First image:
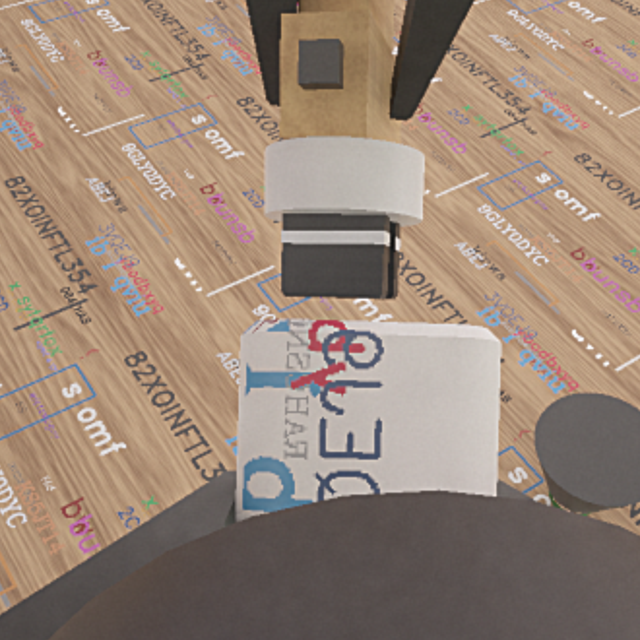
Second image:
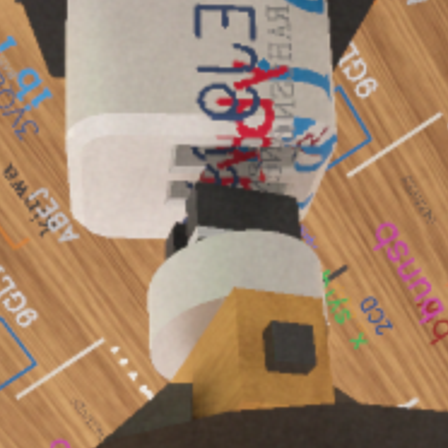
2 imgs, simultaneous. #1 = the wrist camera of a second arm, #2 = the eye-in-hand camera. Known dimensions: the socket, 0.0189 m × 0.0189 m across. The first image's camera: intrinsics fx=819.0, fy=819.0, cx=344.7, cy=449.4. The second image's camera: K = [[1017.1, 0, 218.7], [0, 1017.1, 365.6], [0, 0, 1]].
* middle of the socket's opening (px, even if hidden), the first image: (337, 332)
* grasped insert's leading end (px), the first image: (342, 298)
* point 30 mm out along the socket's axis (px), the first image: (342, 152)
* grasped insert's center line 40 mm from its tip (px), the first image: (348, 45)
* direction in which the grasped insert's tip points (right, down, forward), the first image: [-0.03, 0.98, 0.18]
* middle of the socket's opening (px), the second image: (232, 178)
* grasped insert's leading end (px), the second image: (228, 217)
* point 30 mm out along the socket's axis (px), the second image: (240, 358)
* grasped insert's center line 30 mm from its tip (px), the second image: (241, 388)
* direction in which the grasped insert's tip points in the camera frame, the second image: [-0.06, -0.90, 0.44]
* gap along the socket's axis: 6.0 mm
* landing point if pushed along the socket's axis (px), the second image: (227, 183)
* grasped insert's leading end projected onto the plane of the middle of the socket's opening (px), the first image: (341, 333)
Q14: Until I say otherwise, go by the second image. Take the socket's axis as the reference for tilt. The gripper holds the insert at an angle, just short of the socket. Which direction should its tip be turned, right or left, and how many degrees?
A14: Right, 2 degrees
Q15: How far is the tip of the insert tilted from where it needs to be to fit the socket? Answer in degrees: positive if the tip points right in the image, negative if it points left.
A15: -2°
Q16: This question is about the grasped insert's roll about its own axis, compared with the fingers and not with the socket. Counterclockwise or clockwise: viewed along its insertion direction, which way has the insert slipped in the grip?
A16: It has slipped clockwise in the grip.
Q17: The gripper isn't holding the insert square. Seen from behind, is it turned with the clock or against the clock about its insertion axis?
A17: It's turned with the clock.
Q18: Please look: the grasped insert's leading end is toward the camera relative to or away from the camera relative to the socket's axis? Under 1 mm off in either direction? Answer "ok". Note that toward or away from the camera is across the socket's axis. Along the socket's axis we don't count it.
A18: away
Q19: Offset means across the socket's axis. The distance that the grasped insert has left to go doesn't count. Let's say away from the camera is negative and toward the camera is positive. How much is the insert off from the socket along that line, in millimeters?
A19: -1.7 mm
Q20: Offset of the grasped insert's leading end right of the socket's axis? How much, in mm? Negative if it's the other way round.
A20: -0.9
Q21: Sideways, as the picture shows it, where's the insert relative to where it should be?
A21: Too far left
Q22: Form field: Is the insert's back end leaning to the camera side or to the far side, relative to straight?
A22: The back end leans 10° to the camera side.
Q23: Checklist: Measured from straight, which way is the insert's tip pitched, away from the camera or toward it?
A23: The tip is pitched 10° away from the camera.
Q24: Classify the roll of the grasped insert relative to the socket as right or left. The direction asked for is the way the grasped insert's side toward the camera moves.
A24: right
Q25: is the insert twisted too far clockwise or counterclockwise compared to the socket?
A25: clockwise
